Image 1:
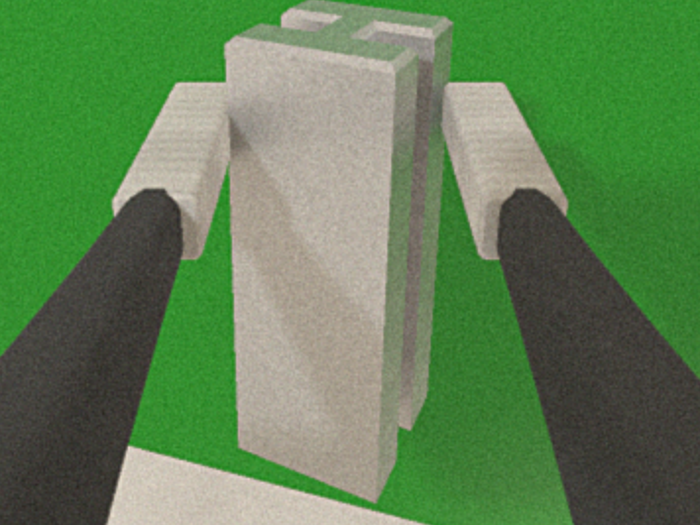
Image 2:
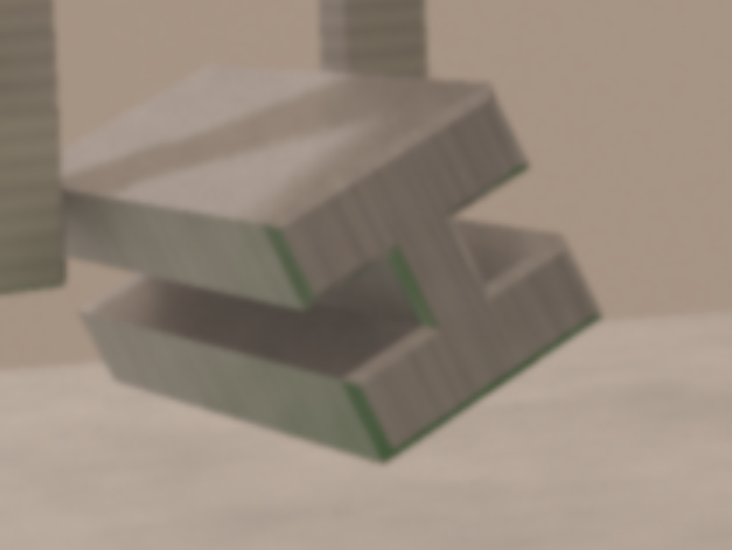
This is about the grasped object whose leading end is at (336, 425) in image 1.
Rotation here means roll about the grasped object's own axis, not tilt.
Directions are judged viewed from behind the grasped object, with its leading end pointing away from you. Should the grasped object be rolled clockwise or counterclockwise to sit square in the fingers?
Counterclockwise
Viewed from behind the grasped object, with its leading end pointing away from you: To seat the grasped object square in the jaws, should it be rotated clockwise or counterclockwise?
Counterclockwise
